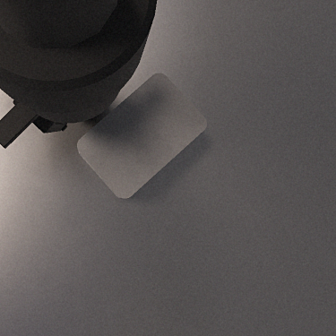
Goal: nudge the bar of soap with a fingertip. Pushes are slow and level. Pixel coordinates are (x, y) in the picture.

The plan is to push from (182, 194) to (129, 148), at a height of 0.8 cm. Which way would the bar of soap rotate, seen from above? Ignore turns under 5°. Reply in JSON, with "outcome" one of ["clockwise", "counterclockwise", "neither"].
{"outcome": "clockwise"}
